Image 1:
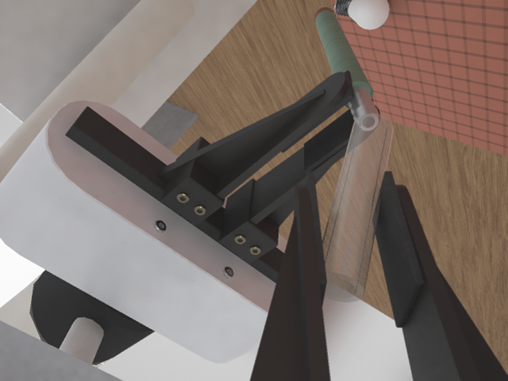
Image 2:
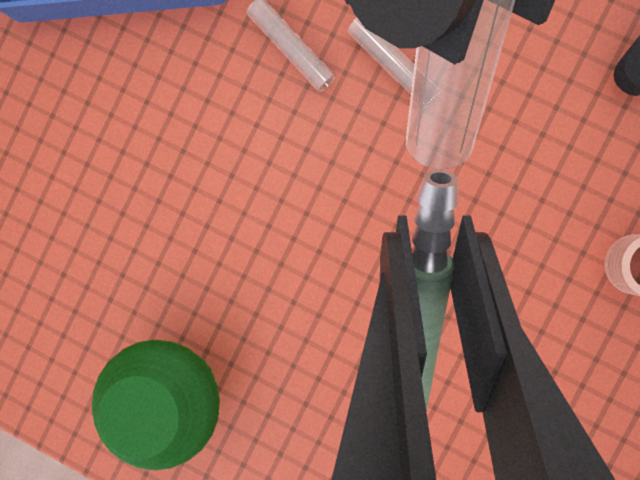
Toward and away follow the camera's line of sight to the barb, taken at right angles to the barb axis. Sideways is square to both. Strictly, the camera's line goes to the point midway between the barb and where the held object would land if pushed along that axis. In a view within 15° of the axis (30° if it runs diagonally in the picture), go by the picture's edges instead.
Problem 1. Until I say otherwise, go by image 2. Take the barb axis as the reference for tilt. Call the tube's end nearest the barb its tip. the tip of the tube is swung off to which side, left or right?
left

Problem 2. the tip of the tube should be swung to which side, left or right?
right

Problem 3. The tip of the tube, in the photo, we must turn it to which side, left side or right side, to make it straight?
right

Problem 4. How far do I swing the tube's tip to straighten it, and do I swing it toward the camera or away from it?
21.8°, toward the camera

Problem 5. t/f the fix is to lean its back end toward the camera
false

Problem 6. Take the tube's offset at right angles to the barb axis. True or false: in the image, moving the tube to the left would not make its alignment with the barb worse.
False
